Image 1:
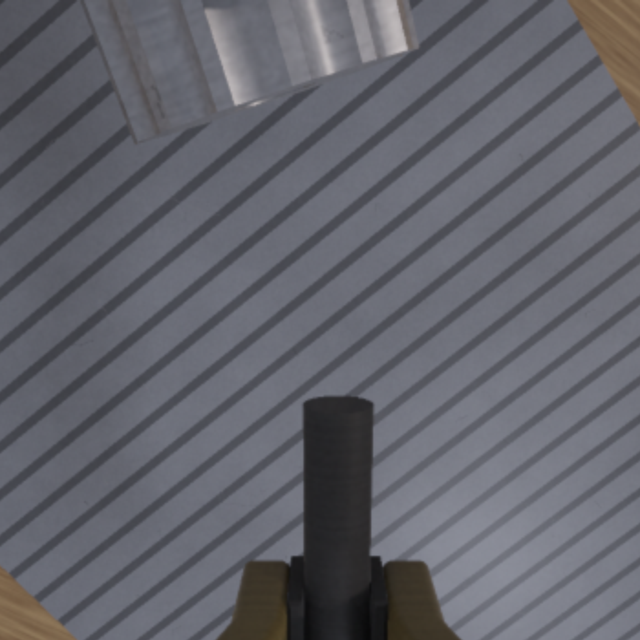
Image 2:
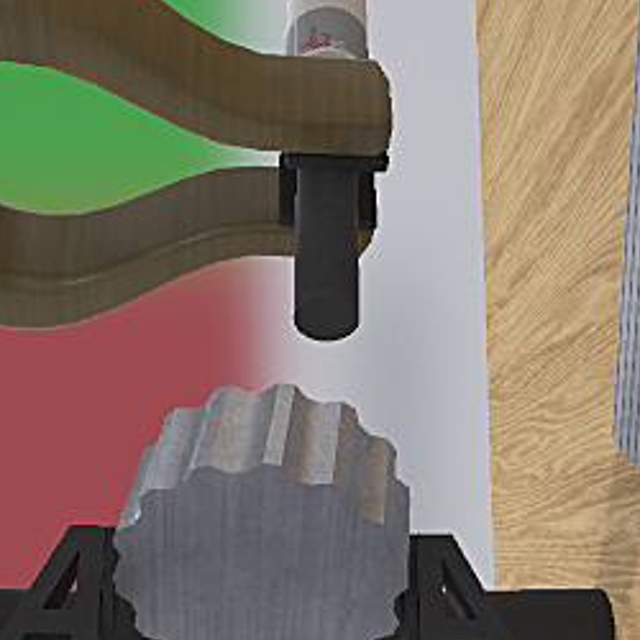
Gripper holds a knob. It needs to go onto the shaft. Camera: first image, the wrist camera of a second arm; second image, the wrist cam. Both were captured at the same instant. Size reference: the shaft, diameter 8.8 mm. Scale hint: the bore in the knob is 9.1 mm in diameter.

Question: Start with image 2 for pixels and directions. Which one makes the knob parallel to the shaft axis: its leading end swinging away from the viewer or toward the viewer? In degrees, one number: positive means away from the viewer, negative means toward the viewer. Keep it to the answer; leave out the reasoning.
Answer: -18
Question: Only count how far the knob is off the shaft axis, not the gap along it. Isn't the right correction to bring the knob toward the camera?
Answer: No
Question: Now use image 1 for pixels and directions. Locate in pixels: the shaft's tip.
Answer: [338, 404]
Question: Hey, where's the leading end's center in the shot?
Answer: [274, 97]
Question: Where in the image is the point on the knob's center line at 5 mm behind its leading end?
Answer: [258, 43]
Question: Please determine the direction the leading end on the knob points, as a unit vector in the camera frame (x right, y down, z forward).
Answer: [0.29, 0.87, 0.40]
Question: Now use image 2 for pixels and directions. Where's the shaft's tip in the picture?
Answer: [326, 319]
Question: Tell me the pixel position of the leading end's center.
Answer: [272, 498]
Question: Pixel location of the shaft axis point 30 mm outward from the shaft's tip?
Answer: [327, 508]
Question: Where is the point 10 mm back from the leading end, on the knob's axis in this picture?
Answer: [261, 557]
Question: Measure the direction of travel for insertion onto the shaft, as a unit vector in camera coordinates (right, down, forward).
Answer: [0.03, -0.83, 0.56]
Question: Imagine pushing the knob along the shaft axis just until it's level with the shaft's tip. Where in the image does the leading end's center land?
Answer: [279, 278]
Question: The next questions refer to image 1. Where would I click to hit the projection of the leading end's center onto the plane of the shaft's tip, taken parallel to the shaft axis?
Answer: [279, 418]
